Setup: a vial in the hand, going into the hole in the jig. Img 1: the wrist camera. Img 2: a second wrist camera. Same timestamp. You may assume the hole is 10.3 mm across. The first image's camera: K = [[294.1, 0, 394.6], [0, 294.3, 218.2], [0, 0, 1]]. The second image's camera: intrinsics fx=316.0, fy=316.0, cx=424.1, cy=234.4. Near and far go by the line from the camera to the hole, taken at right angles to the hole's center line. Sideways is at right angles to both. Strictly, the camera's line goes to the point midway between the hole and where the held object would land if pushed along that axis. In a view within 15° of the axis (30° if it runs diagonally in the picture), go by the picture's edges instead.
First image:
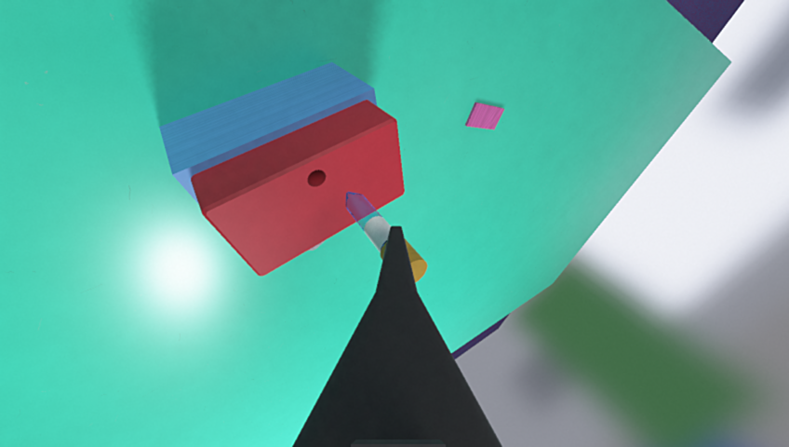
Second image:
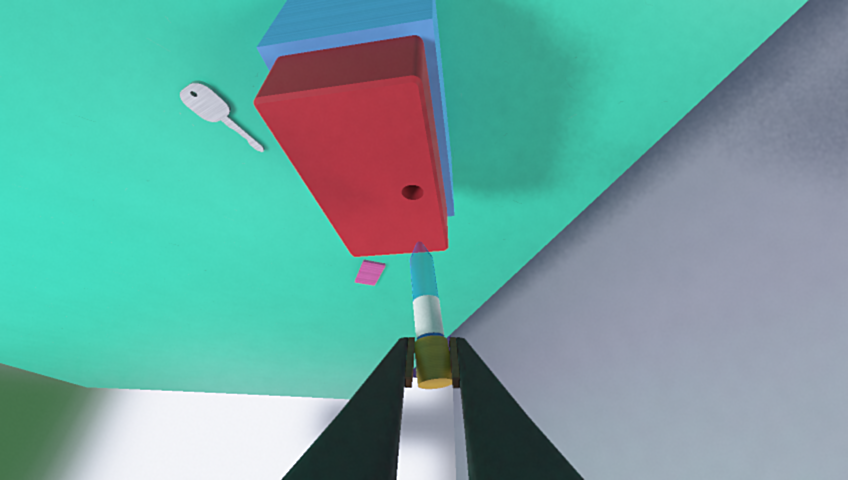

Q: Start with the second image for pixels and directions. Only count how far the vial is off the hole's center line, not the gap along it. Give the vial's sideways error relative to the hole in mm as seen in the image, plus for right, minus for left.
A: +3.7 mm
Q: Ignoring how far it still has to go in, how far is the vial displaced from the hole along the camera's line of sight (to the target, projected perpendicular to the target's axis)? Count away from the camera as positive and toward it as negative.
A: +5.8 mm
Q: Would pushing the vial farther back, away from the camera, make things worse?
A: Yes
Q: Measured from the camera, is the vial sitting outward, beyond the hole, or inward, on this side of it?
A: Outward
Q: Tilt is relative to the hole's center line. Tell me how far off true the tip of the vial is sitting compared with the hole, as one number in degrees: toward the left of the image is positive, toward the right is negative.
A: 6°
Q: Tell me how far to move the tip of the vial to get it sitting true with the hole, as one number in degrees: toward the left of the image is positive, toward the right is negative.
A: -6°
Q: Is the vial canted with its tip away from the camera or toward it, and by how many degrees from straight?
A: Tip away from the camera, 5°
